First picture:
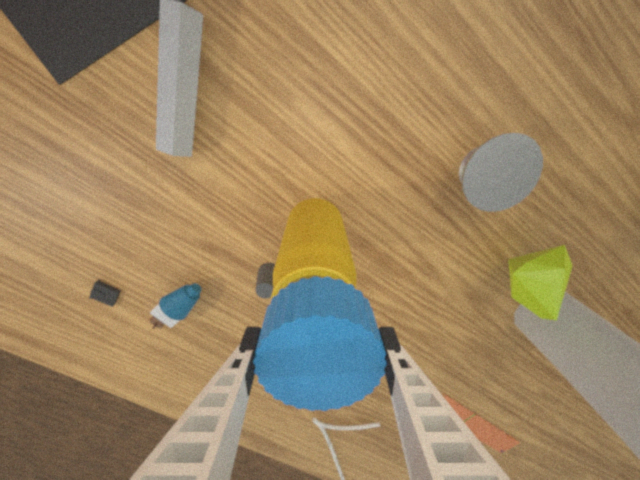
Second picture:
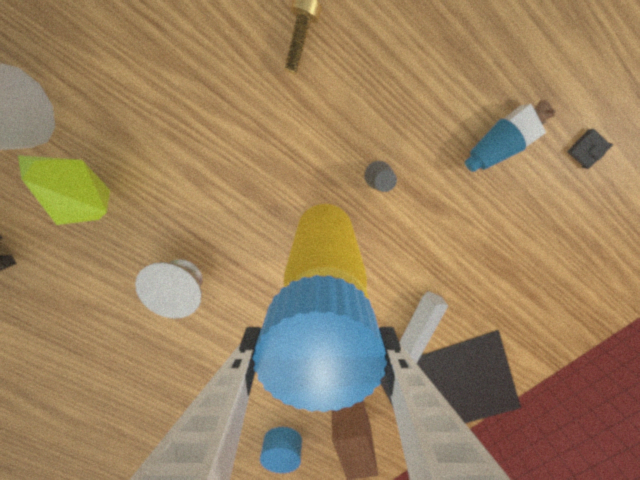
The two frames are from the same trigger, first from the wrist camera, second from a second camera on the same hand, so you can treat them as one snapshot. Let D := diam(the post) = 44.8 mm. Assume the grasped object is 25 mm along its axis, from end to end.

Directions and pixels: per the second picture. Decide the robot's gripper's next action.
Shift the grasped object 2.3 mm right. Then slide it straight on.
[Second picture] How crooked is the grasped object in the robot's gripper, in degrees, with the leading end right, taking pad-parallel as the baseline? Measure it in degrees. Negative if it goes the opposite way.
1
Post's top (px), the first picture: (314, 306)
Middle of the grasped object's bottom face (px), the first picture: (319, 322)
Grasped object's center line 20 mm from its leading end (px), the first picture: (320, 357)
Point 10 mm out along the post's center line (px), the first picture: (314, 319)
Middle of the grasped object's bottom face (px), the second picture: (320, 322)
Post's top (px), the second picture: (325, 307)
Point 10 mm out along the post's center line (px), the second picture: (325, 319)
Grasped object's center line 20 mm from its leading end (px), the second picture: (319, 356)
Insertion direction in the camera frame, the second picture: [0.01, -0.37, 0.93]
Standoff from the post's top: 12.1 mm
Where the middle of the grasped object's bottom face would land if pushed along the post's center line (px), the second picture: (320, 306)
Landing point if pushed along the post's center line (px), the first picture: (319, 306)
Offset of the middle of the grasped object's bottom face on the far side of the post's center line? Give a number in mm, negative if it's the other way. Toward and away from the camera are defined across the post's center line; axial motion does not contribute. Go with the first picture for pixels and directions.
0.0
